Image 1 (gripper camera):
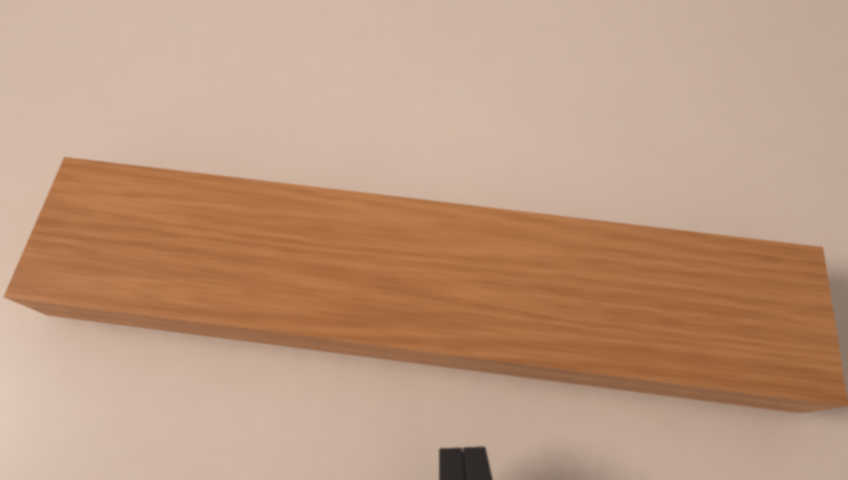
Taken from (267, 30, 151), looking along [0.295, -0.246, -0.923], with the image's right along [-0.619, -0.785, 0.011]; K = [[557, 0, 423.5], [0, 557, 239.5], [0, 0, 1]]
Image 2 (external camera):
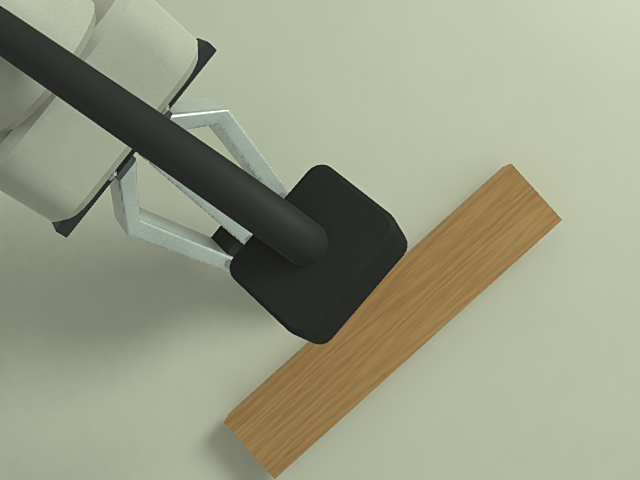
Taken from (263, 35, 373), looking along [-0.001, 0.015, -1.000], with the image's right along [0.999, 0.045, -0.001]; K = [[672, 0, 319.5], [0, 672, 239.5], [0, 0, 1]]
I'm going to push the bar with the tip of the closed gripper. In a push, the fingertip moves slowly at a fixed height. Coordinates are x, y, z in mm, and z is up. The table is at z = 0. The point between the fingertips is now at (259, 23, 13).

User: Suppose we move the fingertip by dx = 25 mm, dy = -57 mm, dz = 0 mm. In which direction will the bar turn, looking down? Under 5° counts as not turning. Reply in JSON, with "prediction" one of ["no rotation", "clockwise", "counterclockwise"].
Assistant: {"prediction": "counterclockwise"}

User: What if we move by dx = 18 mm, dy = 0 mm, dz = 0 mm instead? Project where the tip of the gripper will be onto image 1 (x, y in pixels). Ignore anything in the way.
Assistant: (413, 415)

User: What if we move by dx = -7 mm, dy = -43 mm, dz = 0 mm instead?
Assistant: (614, 383)
